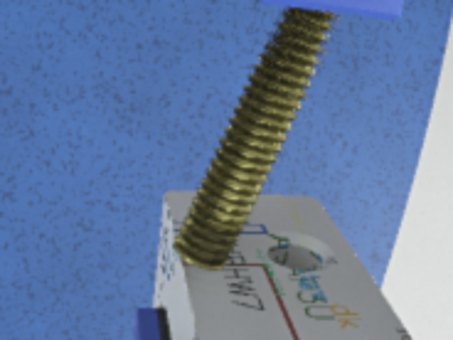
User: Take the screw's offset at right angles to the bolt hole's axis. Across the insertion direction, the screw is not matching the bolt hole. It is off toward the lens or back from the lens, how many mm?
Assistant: Toward the lens, 8.7 mm.

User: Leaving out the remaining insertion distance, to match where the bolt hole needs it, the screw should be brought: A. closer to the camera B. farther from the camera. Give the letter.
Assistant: B

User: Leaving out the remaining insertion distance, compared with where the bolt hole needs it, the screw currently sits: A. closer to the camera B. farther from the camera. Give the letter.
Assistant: A

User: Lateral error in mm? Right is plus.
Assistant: -13.7 mm

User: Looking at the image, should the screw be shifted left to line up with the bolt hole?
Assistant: No

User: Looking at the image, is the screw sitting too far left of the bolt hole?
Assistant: Yes

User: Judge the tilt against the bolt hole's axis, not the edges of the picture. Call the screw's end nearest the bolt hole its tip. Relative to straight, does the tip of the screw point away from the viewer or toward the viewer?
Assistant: toward

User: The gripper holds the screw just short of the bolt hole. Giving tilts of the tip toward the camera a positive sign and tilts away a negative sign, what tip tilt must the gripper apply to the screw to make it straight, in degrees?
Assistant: -6°

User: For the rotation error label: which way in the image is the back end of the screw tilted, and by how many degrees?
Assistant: Right, 16°

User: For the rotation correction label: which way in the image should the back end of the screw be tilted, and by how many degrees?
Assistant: Left, 16°
